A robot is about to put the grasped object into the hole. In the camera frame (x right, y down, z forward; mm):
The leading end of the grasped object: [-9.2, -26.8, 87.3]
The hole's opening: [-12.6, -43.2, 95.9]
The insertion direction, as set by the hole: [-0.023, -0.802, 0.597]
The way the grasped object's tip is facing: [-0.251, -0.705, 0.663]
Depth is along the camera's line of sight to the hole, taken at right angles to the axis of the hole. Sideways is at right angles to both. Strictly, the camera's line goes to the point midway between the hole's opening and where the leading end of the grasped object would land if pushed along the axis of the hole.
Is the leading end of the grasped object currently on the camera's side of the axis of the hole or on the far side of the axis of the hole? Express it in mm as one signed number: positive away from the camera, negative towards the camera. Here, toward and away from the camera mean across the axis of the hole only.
2.4
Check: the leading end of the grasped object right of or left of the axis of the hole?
Right
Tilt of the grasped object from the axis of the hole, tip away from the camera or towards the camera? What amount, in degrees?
Away, 9°
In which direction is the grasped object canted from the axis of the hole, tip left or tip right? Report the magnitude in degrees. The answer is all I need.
Left, 12°
